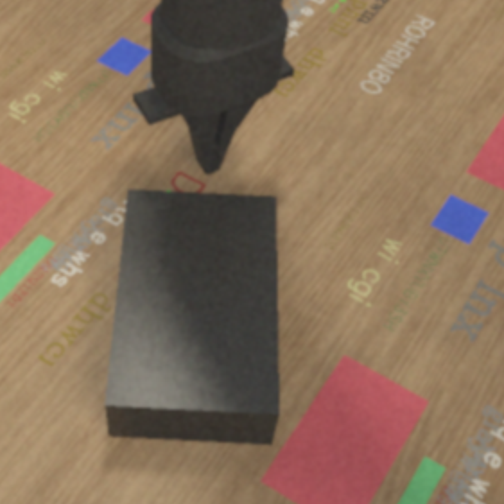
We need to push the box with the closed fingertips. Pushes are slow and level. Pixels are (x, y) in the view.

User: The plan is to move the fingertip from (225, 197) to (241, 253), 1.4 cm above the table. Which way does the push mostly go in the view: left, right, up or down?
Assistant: down

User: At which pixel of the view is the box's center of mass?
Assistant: (196, 311)

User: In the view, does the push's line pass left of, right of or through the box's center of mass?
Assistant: Right of it

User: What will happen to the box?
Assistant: It slides, and turns clockwise by about 10° (seen from above).
